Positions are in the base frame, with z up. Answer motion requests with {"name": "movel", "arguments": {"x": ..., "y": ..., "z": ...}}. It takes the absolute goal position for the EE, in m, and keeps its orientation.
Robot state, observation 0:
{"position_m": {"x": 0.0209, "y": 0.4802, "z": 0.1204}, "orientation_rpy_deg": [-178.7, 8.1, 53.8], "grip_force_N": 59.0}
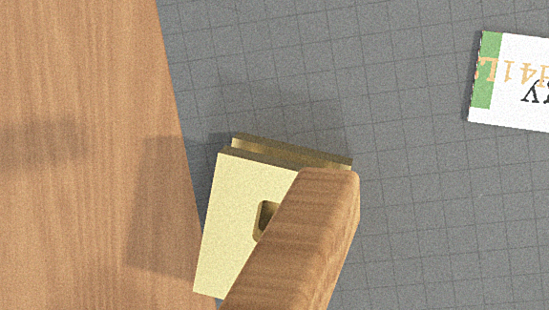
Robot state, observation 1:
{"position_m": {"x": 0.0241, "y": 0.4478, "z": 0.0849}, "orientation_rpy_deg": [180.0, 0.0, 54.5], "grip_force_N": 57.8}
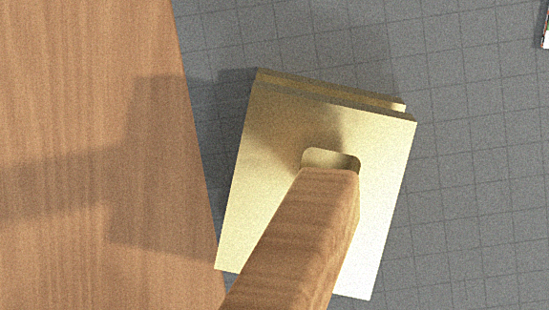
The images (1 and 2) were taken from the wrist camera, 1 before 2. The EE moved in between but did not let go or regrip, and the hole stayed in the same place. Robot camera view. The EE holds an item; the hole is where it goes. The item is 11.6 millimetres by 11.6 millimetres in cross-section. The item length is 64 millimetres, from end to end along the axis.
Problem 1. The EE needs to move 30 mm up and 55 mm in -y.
{"name": "movel", "arguments": {"x": 0.0241, "y": 0.3928, "z": 0.1149}}
